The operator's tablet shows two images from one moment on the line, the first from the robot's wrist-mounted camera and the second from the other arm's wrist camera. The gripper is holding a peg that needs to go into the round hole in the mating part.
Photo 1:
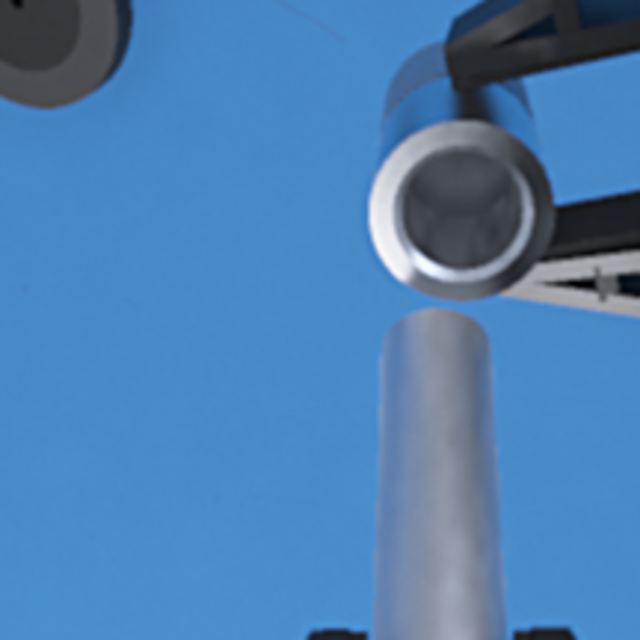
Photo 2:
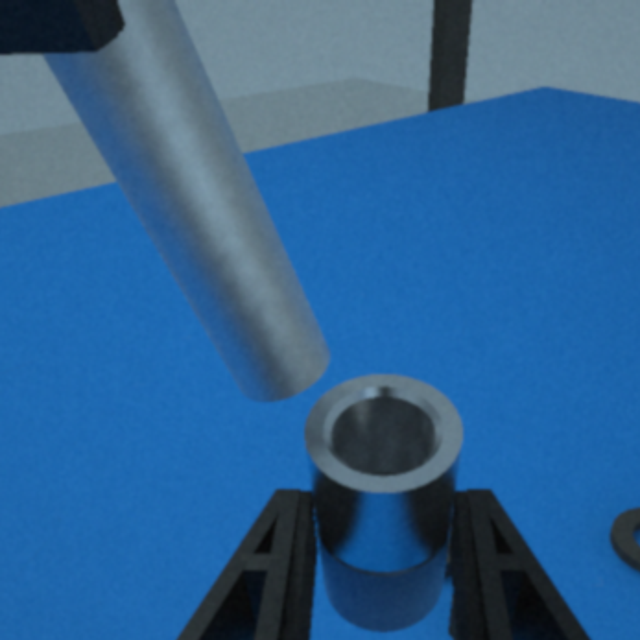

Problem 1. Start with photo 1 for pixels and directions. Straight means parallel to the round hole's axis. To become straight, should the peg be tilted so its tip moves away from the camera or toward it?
It should be tilted so its tip moves away from the camera.
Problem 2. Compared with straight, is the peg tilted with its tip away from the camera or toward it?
It's tilted with its tip toward the camera.
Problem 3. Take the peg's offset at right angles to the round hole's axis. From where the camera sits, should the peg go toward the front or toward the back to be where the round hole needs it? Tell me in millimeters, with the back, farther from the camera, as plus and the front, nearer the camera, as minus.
-15.2 mm
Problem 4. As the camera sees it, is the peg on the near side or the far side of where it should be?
the far side
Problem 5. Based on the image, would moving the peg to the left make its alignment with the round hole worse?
Yes
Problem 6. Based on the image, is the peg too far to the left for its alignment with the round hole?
Yes
